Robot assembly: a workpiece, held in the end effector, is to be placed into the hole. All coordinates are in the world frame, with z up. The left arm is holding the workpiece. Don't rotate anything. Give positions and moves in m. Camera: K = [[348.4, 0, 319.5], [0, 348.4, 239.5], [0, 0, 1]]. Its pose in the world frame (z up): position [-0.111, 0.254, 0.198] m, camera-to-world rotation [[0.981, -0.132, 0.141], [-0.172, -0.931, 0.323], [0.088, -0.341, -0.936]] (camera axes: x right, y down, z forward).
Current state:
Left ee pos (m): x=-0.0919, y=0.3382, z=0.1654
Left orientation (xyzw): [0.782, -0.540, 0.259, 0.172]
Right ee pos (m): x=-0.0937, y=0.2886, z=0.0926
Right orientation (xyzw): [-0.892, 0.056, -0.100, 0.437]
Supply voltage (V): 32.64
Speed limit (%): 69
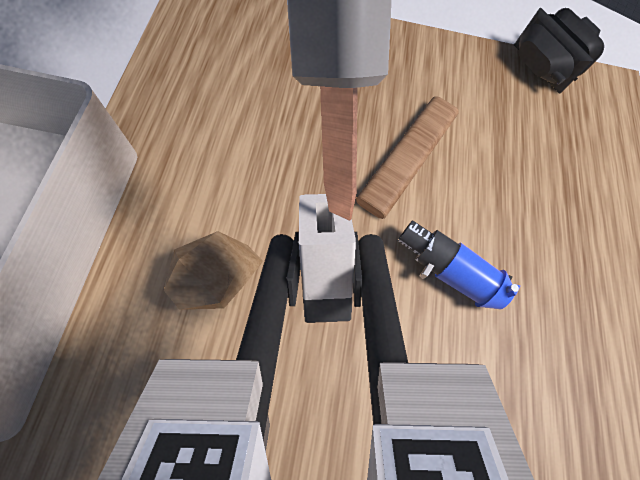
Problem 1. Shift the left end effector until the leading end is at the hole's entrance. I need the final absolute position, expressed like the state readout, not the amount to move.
x=-0.0952, y=0.3402, z=0.1613
